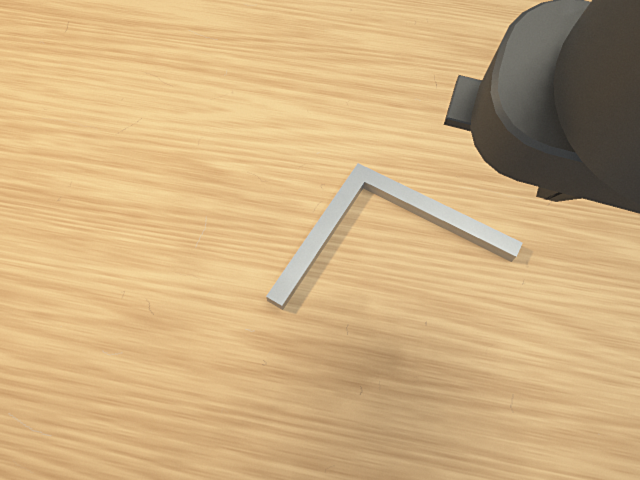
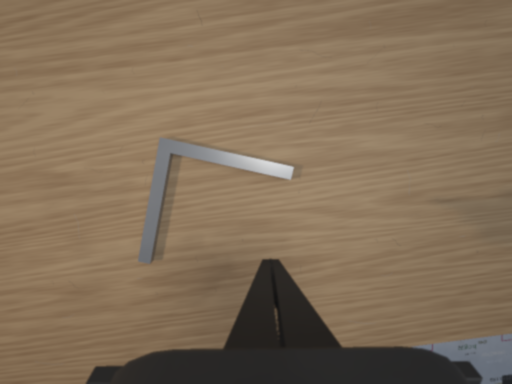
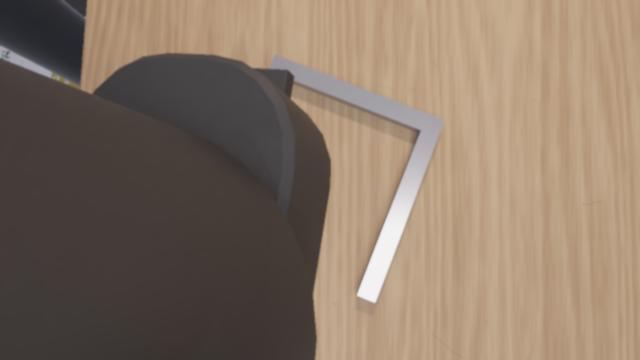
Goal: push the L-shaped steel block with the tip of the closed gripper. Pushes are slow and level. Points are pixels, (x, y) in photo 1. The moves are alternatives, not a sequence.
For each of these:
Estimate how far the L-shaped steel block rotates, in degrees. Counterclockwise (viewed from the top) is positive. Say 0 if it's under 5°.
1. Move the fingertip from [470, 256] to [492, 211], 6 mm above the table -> 17
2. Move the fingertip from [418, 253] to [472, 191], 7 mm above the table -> 20
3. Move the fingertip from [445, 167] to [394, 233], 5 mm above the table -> -8
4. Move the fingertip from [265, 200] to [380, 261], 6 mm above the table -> 28
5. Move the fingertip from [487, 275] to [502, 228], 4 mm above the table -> 11
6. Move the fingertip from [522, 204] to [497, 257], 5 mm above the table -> -11
